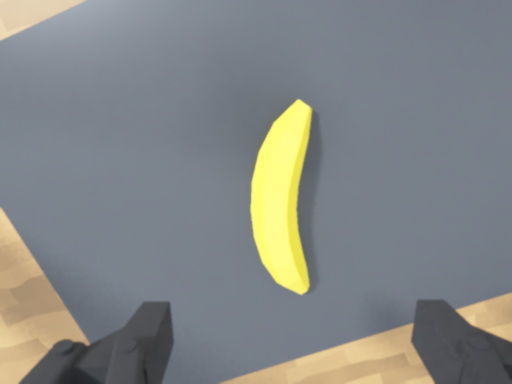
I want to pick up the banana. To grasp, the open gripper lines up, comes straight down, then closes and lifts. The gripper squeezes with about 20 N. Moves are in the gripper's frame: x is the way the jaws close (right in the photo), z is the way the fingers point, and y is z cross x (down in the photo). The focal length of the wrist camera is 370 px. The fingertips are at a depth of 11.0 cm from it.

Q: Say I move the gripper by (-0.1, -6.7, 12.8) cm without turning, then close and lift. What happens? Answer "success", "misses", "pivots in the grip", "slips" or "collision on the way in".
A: misses

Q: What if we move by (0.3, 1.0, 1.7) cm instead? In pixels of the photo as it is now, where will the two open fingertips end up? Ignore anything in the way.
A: (192, 315) and (398, 314)

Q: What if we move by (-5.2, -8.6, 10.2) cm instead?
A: (97, 39) and (245, 37)

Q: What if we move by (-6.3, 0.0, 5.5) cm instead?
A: (55, 242) and (219, 241)

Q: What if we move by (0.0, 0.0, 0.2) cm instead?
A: (173, 319) and (411, 318)

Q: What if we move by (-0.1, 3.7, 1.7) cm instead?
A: (188, 377) and (380, 375)

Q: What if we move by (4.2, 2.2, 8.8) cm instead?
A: (288, 251) and (421, 250)

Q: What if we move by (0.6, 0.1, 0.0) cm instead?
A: (192, 327) and (433, 325)
